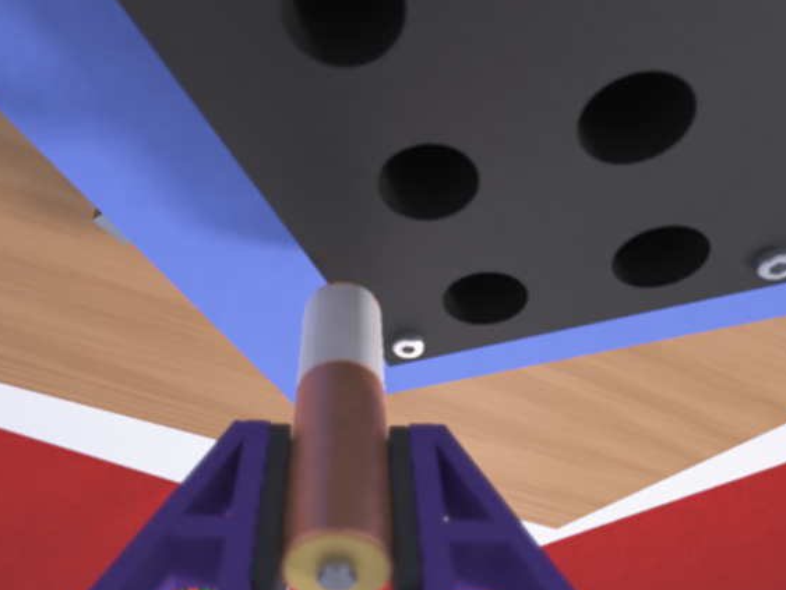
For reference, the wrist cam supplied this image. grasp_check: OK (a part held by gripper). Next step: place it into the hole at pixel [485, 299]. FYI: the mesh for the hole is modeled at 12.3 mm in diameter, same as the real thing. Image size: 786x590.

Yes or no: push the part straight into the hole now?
No. Swing the part's back end 4° to the left and 20° away from the viewer, pivoting on its leading end. Move the part 20.1 mm to the right and 3.9 mm away from the viewer. Then guide it straight in.

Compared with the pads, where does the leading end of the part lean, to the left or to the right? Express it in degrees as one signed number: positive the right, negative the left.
0

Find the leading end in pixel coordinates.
(342, 314)

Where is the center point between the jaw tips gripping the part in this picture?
(339, 447)

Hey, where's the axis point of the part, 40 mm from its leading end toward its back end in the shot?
(337, 537)

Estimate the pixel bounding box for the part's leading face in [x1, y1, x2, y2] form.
[305, 282, 378, 344]

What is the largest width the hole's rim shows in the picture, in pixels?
86 px

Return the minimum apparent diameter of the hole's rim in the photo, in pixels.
53 px

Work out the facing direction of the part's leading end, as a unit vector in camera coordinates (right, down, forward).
[0.00, -0.59, 0.80]

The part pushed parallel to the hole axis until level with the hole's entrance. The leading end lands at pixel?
(344, 283)
